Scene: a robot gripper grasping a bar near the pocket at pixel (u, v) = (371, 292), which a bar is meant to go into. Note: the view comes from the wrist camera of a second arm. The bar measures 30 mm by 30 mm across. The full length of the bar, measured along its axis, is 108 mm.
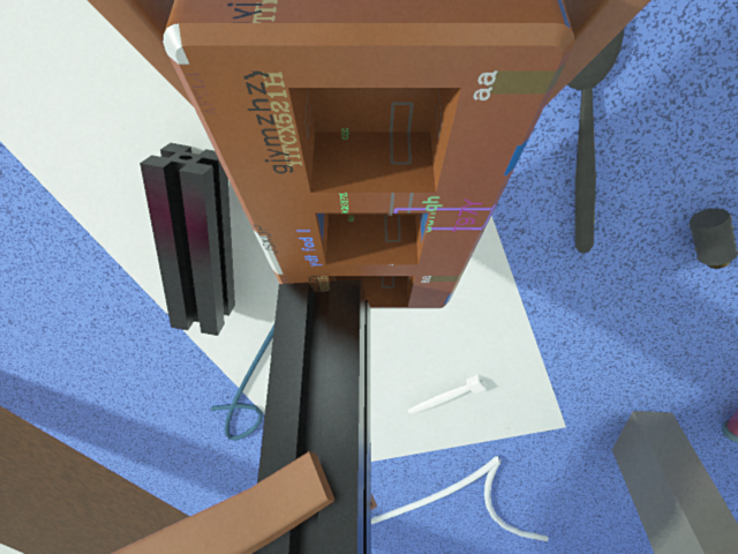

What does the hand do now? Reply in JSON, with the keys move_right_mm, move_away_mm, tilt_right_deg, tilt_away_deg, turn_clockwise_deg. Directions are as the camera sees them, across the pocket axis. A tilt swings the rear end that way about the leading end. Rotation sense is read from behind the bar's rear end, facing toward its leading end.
{"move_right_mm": 16.9, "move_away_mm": -1.1, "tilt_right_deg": 0, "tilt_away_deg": 1, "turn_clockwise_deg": 7}
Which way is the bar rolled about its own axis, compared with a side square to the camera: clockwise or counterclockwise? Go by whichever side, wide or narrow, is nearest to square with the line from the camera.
Counterclockwise
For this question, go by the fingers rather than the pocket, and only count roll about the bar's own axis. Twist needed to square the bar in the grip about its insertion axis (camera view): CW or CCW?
CCW
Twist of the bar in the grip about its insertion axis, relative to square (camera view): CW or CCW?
CW
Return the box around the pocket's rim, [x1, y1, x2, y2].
[328, 276, 415, 307]
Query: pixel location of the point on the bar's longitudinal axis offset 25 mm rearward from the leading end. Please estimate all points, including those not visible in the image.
(325, 361)
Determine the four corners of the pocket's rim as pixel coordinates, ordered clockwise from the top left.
(328, 276), (415, 276), (407, 307), (334, 307)
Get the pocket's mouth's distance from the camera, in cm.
16.1 cm
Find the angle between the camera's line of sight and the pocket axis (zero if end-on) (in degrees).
67
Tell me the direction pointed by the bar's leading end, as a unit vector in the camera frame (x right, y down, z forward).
[0.00, -0.90, 0.44]
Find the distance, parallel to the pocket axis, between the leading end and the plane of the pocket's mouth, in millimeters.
2 mm
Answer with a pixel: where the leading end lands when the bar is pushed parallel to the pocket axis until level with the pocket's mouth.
(328, 293)
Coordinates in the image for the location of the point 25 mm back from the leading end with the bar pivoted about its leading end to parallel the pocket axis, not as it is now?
(325, 361)
